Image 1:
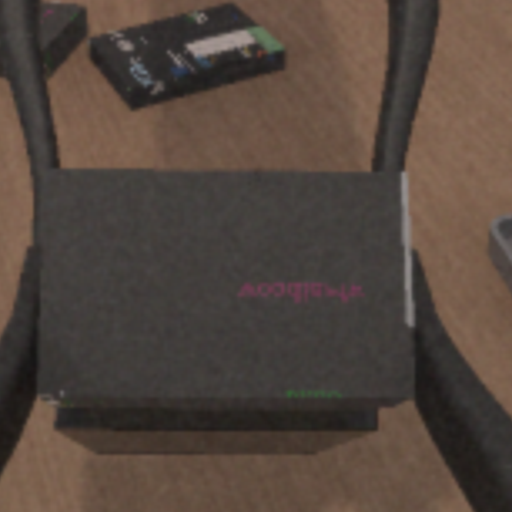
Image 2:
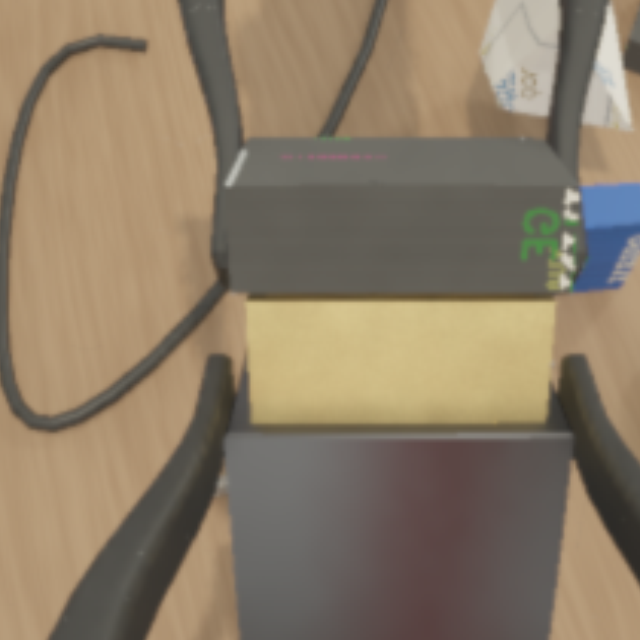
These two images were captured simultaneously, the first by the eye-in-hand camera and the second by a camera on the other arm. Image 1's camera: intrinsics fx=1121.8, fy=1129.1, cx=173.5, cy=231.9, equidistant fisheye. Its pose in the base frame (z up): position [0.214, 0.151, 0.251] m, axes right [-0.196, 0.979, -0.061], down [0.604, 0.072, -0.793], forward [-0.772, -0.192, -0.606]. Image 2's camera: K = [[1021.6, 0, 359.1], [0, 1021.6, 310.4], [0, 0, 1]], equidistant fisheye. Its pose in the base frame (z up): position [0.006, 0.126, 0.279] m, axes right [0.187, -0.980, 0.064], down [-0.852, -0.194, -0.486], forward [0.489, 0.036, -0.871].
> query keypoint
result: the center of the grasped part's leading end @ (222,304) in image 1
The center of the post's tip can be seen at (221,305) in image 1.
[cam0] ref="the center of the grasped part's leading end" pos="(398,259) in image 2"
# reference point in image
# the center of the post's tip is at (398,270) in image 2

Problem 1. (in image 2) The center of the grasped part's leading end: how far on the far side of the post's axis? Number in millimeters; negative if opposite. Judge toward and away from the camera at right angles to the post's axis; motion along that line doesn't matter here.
+0.1
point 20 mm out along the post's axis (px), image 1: (227,278)
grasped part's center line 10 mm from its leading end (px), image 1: (225,290)
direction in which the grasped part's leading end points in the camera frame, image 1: [0.00, 0.24, 0.97]
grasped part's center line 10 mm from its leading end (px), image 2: (399,198)
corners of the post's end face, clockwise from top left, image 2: (262,244), (528,244), (555,301), (245,301)
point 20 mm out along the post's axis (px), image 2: (400,146)
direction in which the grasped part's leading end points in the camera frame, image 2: [0.00, 0.93, 0.38]
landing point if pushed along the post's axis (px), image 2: (398,270)
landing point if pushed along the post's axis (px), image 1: (221,306)
